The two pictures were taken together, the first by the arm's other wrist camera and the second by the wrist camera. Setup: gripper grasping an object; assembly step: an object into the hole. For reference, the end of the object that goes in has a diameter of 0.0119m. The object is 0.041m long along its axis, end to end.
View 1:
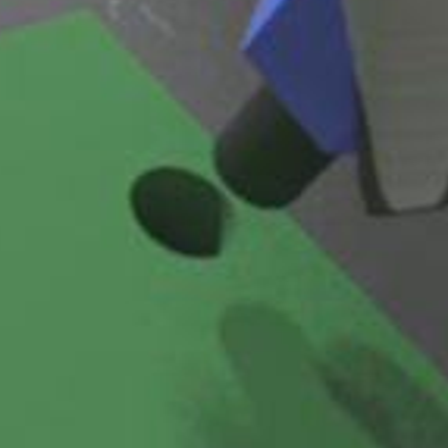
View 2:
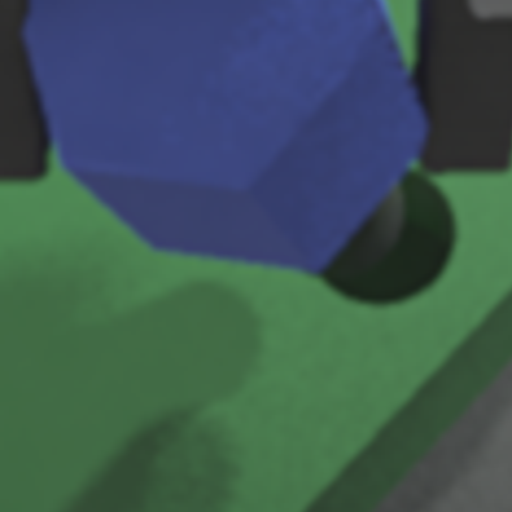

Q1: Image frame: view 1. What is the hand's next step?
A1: Swing the object's rear end 5° left and 8° farther from the camera, pivoting on its lower end. Shift the object 4.1 mm left and 1.1 mm farther from the camera. Then push it straight in.
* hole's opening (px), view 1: [185, 211]
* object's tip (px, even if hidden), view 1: [253, 171]
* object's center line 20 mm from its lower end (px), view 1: [337, 78]
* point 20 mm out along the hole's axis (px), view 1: [255, 105]
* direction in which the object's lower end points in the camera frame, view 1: [-0.56, 0.49, 0.67]
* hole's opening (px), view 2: [380, 233]
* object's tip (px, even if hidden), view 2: [340, 219]
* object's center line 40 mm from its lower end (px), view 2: [191, 17]
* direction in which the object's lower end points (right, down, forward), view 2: [0.24, 0.28, 0.93]
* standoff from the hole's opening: 12.5 mm
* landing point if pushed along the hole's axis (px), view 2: [353, 266]
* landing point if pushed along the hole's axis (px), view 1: [210, 234]
